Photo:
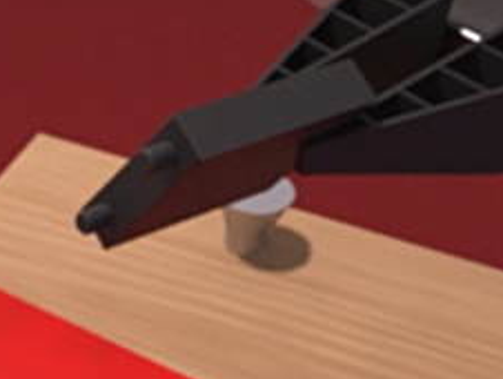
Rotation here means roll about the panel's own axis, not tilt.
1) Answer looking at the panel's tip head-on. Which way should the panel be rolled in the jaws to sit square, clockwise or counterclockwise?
counterclockwise

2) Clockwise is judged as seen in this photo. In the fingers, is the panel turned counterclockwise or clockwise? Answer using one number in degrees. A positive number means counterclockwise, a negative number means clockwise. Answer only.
-30

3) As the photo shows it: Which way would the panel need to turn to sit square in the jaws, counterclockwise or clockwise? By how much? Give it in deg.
counterclockwise, 30 deg
